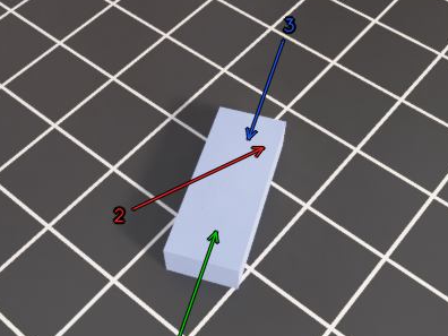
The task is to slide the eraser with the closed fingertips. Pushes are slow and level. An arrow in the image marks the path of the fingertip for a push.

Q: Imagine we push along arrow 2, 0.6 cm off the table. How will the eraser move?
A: It slides, and turns clockwise by about 30° (seen from above).
